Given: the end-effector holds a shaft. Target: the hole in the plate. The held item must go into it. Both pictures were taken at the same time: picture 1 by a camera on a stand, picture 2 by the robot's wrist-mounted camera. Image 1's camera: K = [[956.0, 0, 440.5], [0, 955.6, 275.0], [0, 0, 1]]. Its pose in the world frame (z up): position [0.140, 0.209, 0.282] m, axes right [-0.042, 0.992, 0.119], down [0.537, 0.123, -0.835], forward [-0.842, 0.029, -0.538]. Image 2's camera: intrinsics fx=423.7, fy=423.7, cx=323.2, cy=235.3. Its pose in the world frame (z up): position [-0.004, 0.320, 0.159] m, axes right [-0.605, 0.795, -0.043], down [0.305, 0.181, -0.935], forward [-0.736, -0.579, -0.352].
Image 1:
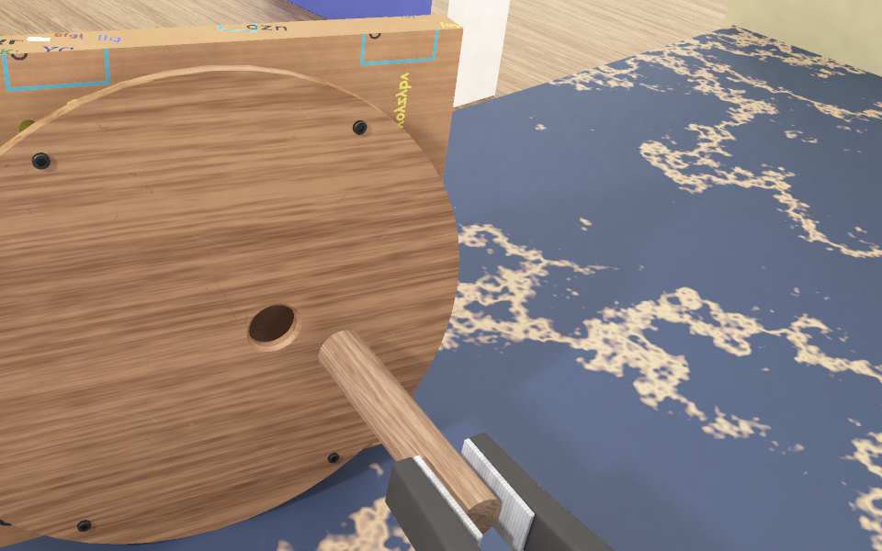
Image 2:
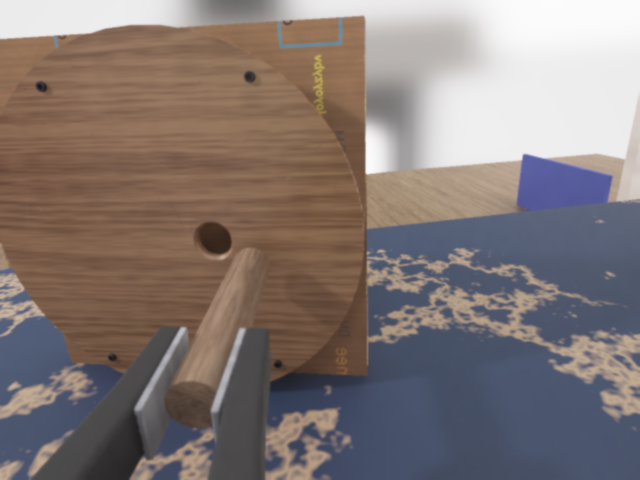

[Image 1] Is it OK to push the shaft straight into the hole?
No. Tilt the shaft's tail end 4° to the left and 4° toward the viewer, pivoting on its tip. Move the shaft 14.5 mm to the left and 16.0 mm toward the viewer. Then guide it straight in.
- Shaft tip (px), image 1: [339, 349]
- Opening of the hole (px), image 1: [274, 328]
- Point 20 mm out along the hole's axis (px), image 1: [296, 363]
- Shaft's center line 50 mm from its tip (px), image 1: [416, 444]
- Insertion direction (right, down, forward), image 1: [-0.47, -0.53, 0.71]
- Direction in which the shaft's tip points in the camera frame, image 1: [-0.54, -0.54, 0.65]
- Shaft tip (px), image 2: [251, 264]
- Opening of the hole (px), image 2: [213, 241]
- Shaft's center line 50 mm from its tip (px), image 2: [225, 330]
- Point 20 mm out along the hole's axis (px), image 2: [196, 258]
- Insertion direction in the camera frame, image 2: [0.12, -0.35, 0.93]
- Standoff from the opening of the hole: 9.0 mm
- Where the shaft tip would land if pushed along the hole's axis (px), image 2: [257, 256]
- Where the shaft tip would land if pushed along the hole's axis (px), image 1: [329, 334]
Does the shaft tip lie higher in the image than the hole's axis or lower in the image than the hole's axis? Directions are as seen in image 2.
Lower
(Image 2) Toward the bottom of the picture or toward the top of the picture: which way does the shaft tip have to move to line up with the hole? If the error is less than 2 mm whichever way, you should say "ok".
Up
